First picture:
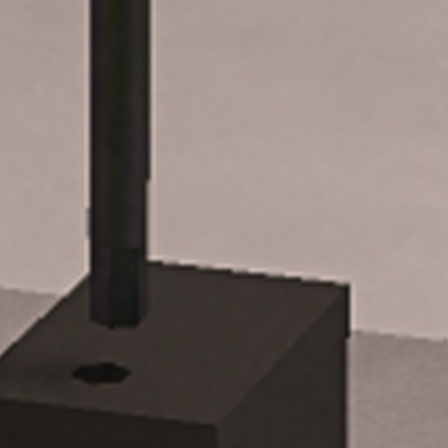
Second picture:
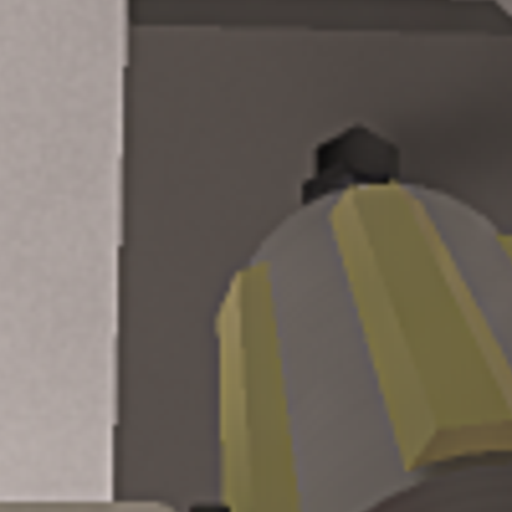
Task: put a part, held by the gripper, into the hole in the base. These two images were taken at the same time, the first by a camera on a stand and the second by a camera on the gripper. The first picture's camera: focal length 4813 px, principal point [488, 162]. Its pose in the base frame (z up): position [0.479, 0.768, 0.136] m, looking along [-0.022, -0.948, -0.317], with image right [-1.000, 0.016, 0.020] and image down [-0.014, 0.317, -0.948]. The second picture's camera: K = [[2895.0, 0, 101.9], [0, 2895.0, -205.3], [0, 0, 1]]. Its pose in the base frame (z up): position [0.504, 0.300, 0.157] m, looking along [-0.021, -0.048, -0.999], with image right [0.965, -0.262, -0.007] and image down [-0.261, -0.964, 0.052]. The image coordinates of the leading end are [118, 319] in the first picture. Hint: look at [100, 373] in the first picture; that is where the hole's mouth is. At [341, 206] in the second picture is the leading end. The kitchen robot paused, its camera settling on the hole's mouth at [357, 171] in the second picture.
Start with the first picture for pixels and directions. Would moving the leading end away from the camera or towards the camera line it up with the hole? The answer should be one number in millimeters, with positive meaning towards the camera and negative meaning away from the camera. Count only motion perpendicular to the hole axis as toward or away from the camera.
0.8
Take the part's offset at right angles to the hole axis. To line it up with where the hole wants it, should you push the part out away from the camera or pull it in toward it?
Pull in
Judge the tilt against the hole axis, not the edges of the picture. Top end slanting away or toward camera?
toward
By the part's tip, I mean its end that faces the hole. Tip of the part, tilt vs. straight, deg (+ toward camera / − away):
-4°
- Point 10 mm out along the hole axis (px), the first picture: [100, 290]
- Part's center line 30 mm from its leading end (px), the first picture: [119, 72]
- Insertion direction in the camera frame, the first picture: [-0.02, 0.95, 0.32]
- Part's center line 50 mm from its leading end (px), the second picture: [383, 329]
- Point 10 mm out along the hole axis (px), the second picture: [368, 197]
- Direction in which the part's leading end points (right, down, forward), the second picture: [0.04, 0.00, 1.00]
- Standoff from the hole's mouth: 6.3 mm
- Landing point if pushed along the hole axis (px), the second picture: [335, 190]
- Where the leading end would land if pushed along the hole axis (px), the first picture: [118, 370]
